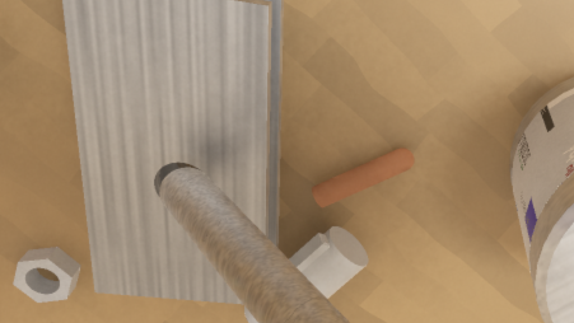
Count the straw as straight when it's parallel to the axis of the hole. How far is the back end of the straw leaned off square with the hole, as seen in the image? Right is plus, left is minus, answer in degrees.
30.3°
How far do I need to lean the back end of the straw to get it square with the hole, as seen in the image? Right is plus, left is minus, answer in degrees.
-30.3°
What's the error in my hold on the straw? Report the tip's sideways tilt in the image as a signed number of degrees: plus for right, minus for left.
-30.3°
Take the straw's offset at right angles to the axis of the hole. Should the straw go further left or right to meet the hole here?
left
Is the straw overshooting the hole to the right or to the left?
right
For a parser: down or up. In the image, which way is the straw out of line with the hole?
up
